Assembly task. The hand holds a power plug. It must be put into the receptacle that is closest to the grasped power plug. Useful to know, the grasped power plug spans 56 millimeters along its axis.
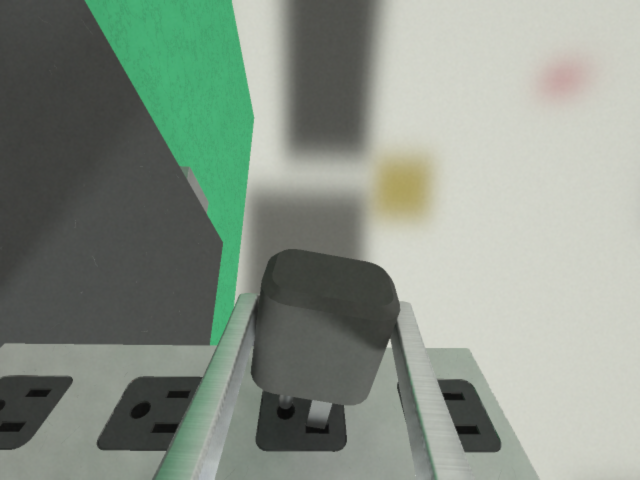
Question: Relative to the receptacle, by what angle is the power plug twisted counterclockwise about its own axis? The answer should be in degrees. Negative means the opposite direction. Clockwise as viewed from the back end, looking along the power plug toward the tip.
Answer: -4
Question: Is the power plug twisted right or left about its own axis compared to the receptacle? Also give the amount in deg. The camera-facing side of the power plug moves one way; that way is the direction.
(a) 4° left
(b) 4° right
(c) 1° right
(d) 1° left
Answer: a
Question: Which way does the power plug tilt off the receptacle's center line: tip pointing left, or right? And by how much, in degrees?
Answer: Left, 9°
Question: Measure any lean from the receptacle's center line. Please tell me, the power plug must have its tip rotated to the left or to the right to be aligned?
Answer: To the right.
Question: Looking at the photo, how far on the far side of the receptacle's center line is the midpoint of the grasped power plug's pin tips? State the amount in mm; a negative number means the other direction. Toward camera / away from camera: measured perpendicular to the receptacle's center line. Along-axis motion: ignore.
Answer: 0
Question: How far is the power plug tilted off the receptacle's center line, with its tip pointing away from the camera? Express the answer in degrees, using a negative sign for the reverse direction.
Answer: -1
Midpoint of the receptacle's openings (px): [302, 410]
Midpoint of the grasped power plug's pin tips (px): [301, 406]
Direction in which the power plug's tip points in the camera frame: [-0.17, 0.87, 0.46]
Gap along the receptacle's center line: 3 mm
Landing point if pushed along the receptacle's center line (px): [301, 411]
